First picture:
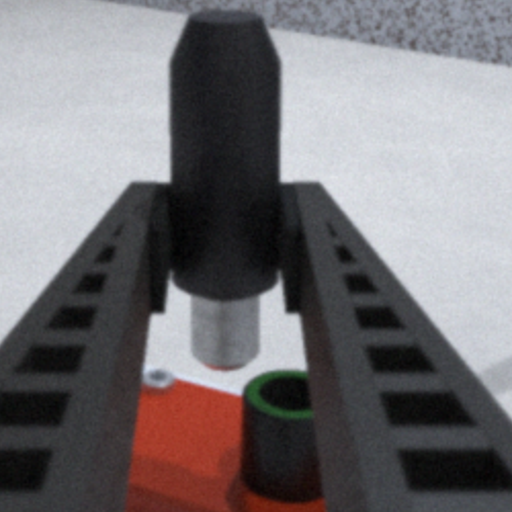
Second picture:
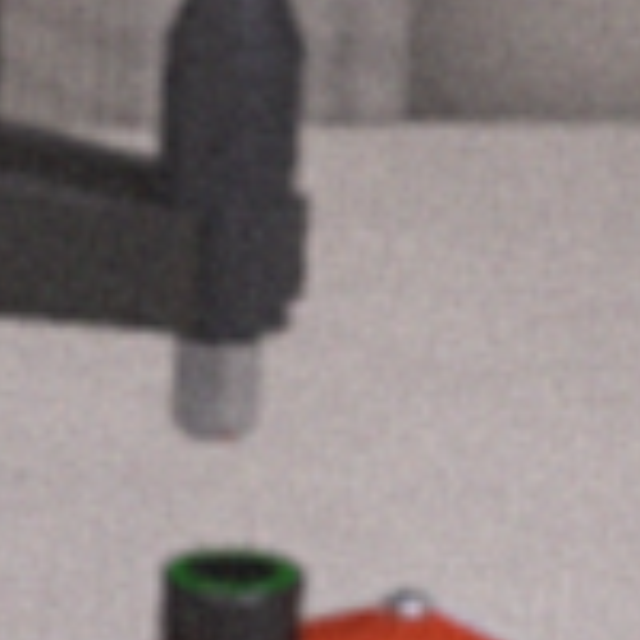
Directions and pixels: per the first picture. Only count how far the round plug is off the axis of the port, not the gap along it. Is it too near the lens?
Yes
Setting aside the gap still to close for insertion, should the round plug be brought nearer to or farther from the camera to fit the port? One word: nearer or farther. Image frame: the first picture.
farther
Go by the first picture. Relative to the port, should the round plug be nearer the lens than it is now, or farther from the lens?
Farther
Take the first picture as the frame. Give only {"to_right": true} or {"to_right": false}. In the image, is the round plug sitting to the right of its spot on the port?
{"to_right": false}
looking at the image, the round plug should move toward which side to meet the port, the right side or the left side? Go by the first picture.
the right side
